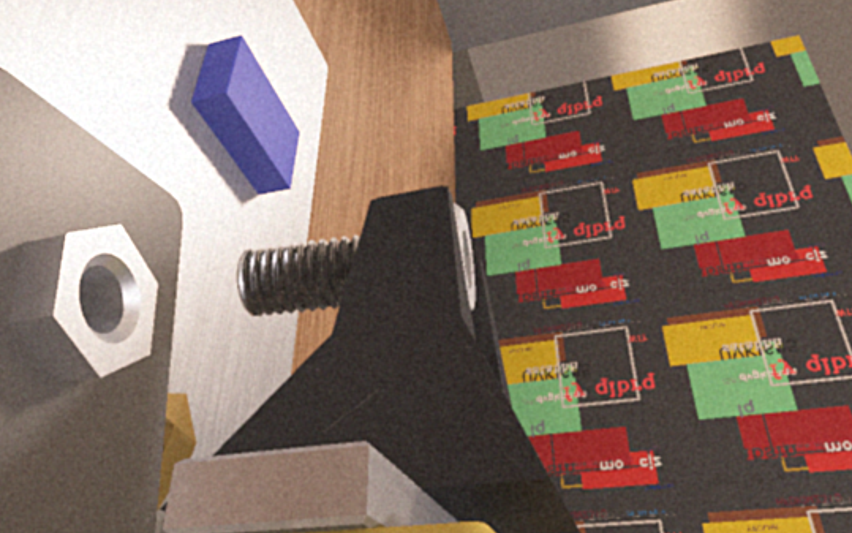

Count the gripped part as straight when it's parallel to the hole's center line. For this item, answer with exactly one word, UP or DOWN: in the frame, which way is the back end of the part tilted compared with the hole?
DOWN

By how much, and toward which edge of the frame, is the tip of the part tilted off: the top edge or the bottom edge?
3° toward the top edge

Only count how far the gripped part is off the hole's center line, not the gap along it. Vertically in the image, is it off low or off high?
Low

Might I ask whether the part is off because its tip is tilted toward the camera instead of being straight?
Yes

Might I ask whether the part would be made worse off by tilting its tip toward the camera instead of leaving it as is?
Yes

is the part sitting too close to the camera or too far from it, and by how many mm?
too far from the camera, 1.9 mm

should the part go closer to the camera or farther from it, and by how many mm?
closer to the camera, 1.9 mm

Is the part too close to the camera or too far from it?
Too far
